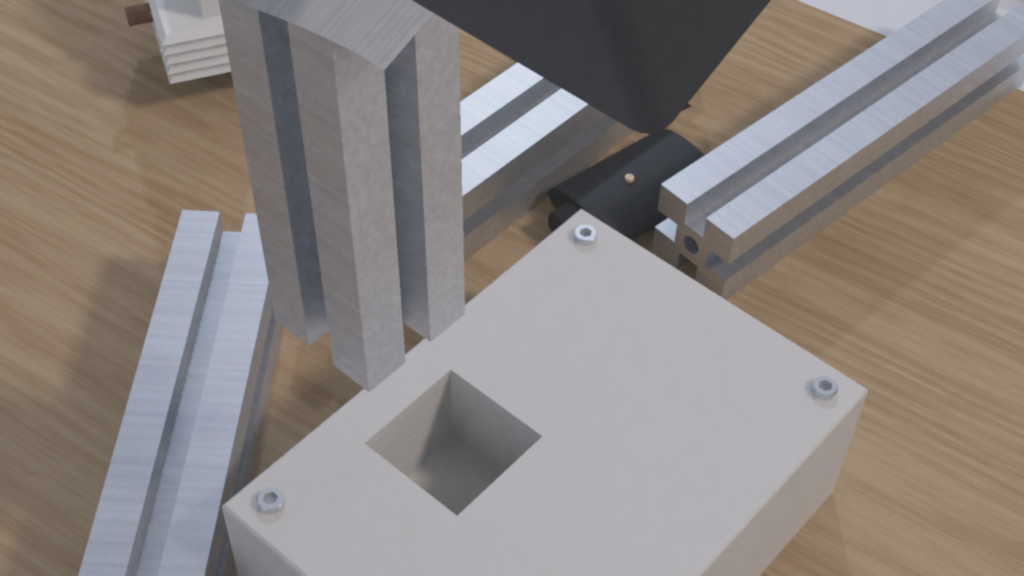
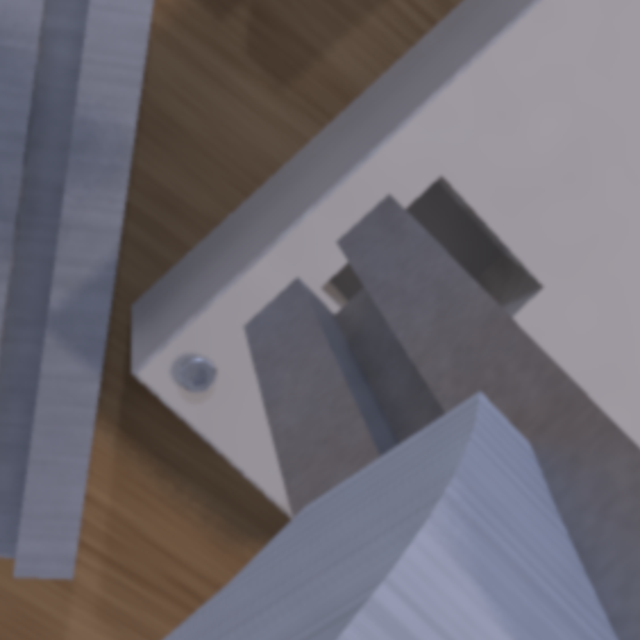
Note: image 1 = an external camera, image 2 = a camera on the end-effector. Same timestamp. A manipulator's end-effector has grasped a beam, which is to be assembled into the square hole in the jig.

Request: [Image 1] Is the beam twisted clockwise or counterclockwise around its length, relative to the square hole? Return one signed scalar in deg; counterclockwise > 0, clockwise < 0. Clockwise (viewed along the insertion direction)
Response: -1
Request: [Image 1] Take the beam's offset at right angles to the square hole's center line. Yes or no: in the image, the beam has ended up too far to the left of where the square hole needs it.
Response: Yes
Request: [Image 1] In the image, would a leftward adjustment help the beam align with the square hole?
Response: No
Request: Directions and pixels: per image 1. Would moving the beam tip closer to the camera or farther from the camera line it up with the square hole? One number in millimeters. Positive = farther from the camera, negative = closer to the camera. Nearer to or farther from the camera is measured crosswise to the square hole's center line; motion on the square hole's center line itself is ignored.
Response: -3.3
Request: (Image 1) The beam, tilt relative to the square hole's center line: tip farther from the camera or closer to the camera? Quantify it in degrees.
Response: 0 degrees
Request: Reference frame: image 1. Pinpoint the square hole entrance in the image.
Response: [453, 439]
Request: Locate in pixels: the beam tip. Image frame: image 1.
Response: [370, 317]
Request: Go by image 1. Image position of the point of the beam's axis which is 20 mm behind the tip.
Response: [361, 223]
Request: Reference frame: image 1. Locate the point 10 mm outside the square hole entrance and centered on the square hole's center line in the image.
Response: [453, 403]
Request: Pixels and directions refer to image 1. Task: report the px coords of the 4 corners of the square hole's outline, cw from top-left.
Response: [364, 443], [450, 369], [542, 436], [457, 516]
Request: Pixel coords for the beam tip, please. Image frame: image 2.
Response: [381, 326]
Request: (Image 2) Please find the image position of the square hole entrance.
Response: [434, 287]
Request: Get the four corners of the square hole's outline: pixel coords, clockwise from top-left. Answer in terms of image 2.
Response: [320, 288], [441, 175], [543, 287], [428, 396]
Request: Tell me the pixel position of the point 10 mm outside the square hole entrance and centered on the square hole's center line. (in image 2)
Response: [452, 308]
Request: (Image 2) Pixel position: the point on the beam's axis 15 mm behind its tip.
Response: [407, 369]
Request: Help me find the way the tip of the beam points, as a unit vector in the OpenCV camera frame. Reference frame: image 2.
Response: [-0.28, -0.18, 0.94]
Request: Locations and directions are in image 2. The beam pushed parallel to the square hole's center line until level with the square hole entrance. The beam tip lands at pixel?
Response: [341, 263]
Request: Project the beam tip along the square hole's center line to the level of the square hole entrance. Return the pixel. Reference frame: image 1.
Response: [379, 427]
